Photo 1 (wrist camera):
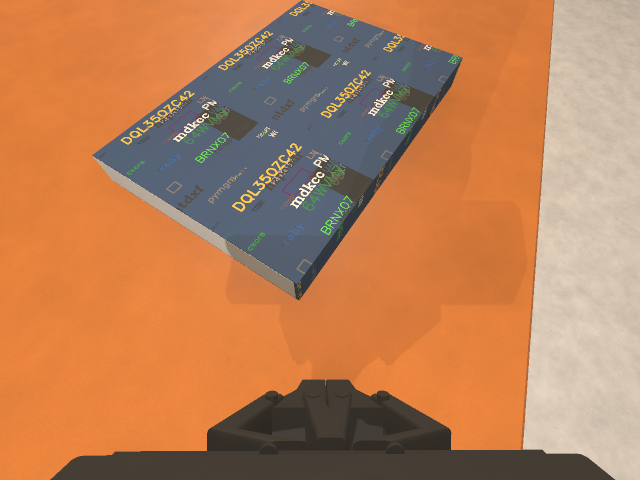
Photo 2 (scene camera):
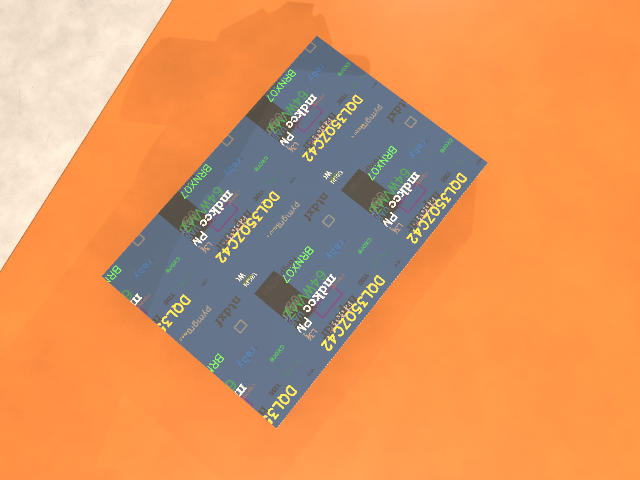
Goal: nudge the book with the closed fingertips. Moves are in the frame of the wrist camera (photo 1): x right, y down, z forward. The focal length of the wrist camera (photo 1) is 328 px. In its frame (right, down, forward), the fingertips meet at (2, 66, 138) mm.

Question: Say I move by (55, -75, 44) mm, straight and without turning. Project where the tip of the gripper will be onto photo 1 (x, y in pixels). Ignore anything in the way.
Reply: (422, 223)

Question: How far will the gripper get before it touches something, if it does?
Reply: All the way
